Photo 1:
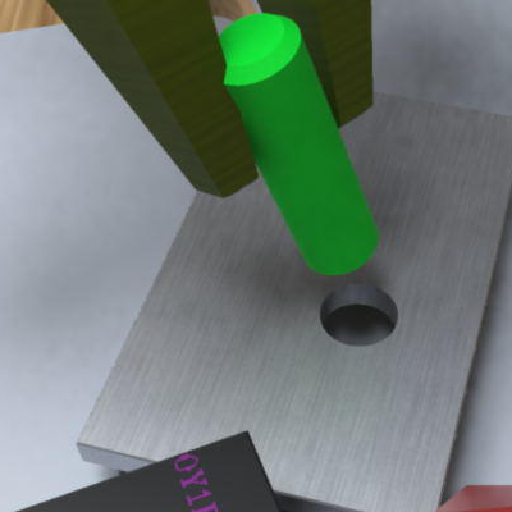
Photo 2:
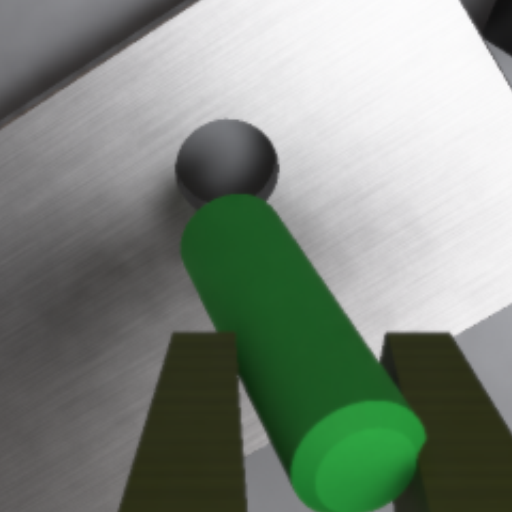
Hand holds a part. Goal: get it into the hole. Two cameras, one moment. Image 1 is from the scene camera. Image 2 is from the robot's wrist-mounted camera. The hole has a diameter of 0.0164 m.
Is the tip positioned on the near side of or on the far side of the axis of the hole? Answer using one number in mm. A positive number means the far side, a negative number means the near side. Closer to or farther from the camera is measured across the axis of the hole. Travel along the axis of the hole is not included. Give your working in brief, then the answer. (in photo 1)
Photo 1: tip at (343, 249), hole at (358, 314)
Photo 2: tip at (228, 235), hole at (227, 169)
Let g be the gap along the axis, d the offset away from photo 1's camera, and s the offset to the right in photo 1
s ≈ -3.6 mm
In photo 1 it looks 12.7 mm out along the axis: 0.61 g + 0.79 d + 0.01 s = 12.7
In photo 2 it looks -1.5 mm across the axis (right is positive): -0.81 d - 0.59 s = -1.5
Solving: g = 15.1 mm, d = 4.5 mm
Answer: 4.5
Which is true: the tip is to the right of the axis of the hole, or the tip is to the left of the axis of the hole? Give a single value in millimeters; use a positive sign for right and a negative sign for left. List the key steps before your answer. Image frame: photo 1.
Tip at (343, 249), hole at (358, 314)
Gap along the axis ≈ 15.1 mm
Pushed straight in, it lands at (342, 297)
Its miss has a component of 16.9 px left
Scale that way ≈ 4.76 px/mm
Offset = 16.9 / 4.76 = 3.6 mm
Answer: -3.6
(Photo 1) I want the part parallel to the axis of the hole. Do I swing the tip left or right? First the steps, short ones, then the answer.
Tip at (343, 249)
50 mm back along its center line: (255, 53)
If it were straight, that would be at (346, 35)
The difference has a component of 90.9 px left
At about 6.42 px/mm, that's 90.9 / 6.42 = 14.2 mm
Its rear end leans asin(14.2 / 50) = 16° that way, so its tip points right
Answer: left
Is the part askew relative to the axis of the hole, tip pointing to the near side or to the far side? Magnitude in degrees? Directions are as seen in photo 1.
2° to the far side
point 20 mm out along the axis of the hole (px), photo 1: (361, 250)
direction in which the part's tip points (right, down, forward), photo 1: [0.28, 0.50, 0.82]
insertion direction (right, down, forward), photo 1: [0.00, 0.55, 0.83]
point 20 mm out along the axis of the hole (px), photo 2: (233, 208)
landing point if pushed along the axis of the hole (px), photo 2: (223, 203)
